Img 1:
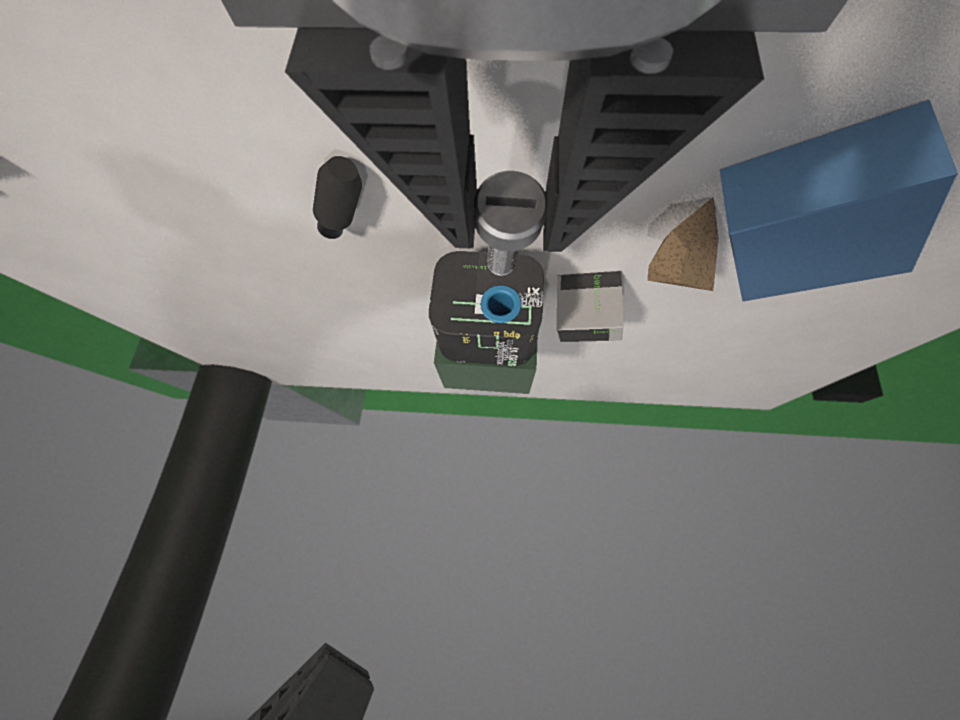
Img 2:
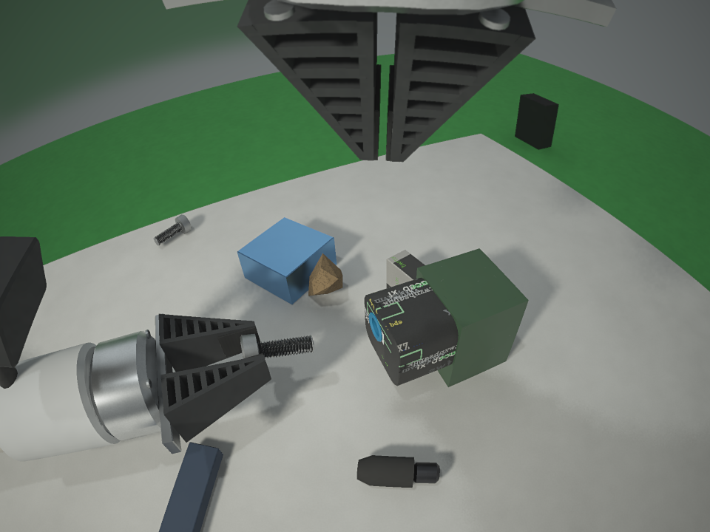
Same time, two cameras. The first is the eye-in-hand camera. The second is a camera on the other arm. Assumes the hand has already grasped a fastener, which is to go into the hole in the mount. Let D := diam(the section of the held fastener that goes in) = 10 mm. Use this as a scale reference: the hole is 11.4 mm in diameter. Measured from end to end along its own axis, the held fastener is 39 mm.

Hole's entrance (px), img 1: (500, 303)
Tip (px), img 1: (501, 262)
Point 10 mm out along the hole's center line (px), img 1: (501, 291)
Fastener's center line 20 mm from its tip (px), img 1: (505, 236)
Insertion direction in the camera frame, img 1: [0.03, 0.34, 0.94]
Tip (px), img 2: (312, 343)
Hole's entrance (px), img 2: (374, 327)
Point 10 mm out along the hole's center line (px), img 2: (358, 332)
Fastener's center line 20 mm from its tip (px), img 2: (276, 348)
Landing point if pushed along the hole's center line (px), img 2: (374, 323)
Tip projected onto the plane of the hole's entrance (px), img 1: (499, 311)
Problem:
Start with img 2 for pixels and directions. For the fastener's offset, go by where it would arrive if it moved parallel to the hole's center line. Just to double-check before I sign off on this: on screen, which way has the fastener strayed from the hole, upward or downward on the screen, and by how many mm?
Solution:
Upward, 2.3 mm
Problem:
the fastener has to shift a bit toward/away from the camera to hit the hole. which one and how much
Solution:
away, 3.2 mm
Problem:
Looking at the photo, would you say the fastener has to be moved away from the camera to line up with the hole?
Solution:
Yes
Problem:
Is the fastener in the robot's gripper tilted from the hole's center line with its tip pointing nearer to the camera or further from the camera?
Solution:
Further
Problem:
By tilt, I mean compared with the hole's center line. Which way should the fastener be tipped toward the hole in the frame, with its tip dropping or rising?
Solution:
rising
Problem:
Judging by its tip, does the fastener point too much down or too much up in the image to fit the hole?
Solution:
down
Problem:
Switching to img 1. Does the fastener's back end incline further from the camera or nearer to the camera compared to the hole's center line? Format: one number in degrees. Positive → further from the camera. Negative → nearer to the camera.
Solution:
-11
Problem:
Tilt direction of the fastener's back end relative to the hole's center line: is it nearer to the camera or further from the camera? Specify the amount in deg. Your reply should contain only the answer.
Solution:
11 degrees nearer
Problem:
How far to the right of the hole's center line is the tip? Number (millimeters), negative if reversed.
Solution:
-0.3
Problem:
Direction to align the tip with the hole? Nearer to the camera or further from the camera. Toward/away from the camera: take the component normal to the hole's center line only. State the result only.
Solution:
Further
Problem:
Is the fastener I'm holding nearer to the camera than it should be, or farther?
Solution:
It's nearer than it should be.
